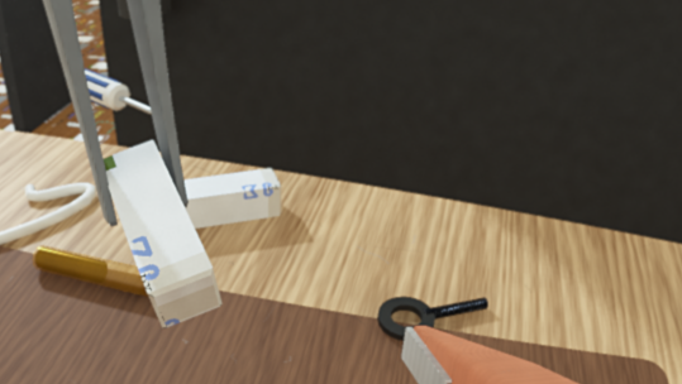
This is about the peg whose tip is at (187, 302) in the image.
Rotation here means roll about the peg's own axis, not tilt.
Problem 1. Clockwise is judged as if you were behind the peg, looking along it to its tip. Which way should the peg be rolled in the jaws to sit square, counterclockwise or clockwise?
counterclockwise

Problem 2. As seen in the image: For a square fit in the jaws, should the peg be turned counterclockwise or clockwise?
clockwise

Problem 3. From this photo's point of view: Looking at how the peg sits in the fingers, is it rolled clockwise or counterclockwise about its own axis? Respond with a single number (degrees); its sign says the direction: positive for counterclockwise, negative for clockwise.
10

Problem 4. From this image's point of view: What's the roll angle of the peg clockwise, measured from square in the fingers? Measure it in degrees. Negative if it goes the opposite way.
-10
